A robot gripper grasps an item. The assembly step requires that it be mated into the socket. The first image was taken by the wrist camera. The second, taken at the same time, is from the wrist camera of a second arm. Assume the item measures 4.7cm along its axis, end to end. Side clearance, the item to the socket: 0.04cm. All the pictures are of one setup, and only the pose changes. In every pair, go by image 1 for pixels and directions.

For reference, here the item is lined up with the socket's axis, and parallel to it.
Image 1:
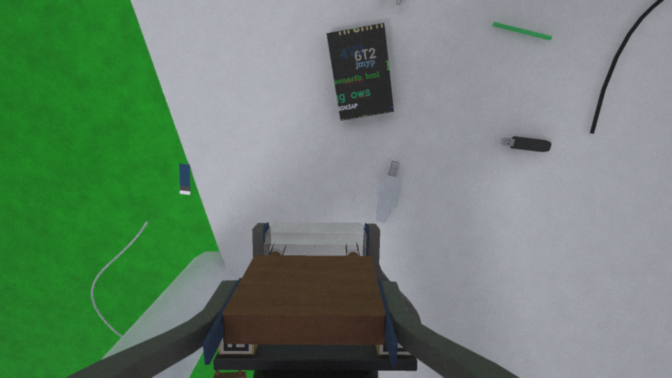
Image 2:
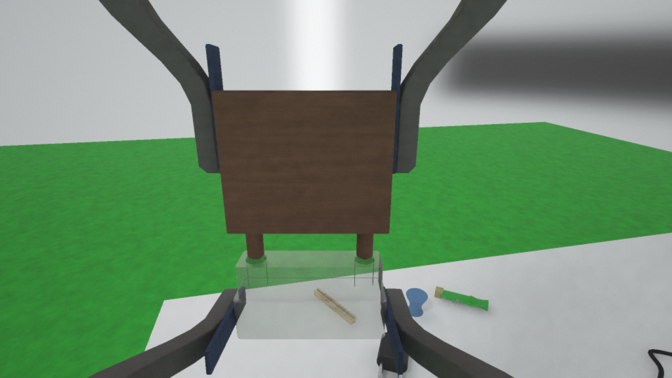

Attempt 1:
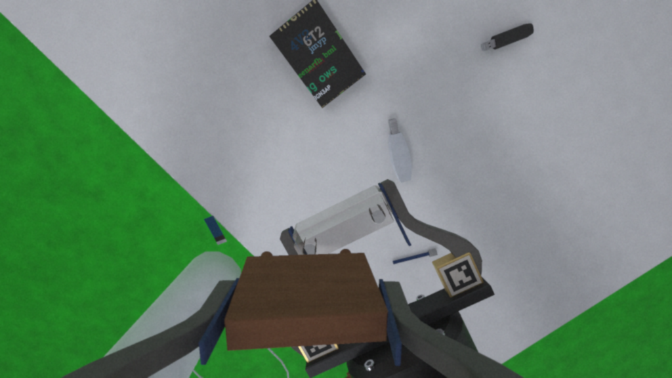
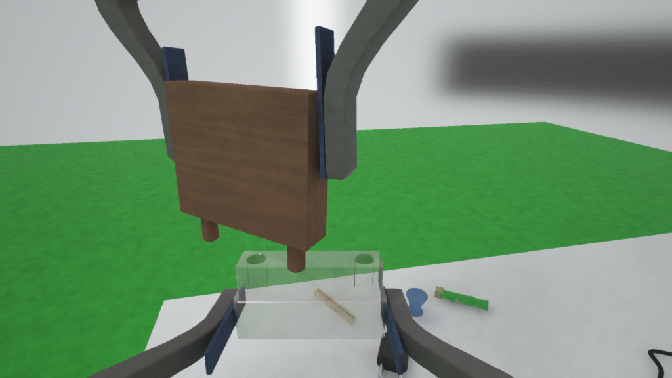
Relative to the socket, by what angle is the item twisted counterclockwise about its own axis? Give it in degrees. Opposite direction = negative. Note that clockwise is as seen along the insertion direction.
-27
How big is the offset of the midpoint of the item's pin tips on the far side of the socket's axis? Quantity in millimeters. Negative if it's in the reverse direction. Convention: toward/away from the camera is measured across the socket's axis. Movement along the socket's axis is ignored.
8
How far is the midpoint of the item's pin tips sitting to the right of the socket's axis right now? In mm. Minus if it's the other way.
-16
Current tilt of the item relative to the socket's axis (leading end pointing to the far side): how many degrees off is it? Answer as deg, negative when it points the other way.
-1
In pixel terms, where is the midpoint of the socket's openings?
(343, 234)
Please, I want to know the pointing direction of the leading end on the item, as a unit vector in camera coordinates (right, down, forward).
[-0.10, -0.26, 0.96]

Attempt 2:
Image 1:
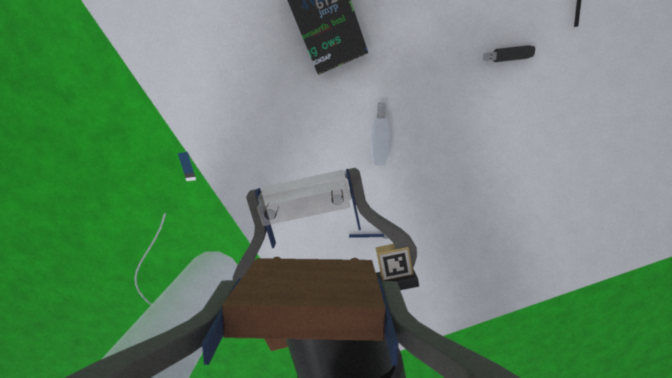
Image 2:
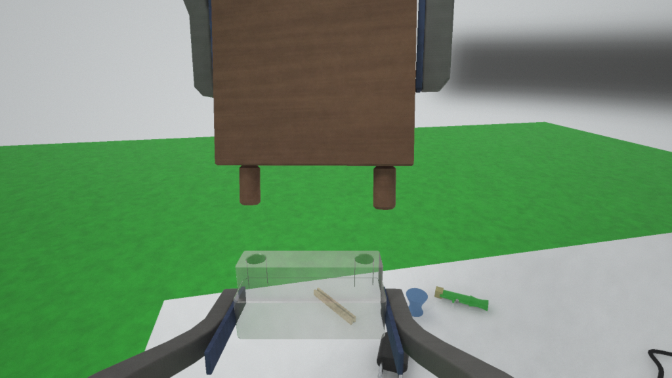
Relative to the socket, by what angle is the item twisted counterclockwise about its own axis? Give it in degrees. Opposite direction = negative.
-13
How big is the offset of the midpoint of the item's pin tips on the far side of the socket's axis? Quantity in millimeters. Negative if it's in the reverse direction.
14
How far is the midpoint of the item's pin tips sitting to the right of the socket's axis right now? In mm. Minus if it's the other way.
7
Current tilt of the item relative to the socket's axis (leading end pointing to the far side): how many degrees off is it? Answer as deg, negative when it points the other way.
13
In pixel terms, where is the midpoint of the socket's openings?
(303, 207)
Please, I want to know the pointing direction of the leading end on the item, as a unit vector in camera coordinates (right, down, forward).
[0.01, -0.13, 0.99]

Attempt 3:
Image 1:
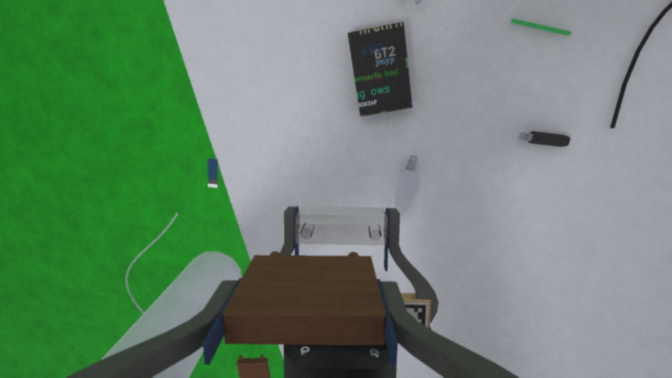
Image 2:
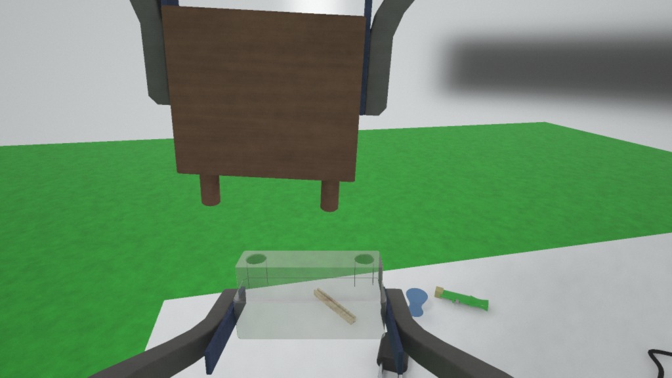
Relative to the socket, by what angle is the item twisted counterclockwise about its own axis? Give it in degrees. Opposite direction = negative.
0
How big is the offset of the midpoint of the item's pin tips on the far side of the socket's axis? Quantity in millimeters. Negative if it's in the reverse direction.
4
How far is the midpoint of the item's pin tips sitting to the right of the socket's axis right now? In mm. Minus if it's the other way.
-10
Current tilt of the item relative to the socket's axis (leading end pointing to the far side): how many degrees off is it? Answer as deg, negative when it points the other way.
1
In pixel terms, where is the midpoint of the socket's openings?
(340, 234)
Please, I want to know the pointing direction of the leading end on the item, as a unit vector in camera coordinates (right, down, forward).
[-0.01, -0.23, 0.97]

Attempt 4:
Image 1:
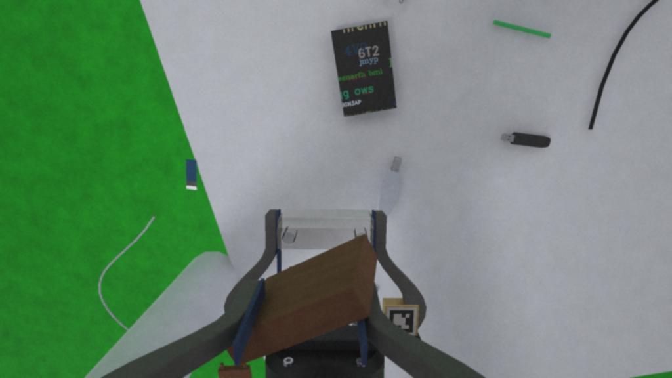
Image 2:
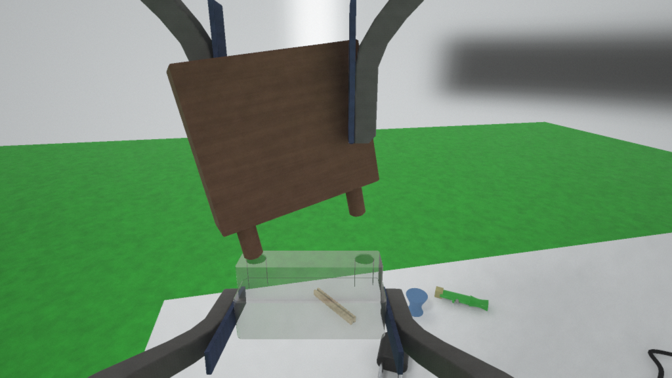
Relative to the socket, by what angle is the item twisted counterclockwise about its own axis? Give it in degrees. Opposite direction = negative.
30
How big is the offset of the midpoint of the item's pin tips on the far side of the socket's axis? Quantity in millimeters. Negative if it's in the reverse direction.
4
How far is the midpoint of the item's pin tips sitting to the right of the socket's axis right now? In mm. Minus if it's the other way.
1
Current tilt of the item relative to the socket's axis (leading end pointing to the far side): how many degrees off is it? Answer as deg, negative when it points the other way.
-1
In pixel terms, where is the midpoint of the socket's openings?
(325, 238)
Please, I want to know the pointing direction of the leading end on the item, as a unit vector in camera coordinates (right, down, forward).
[0.18, -0.23, 0.96]
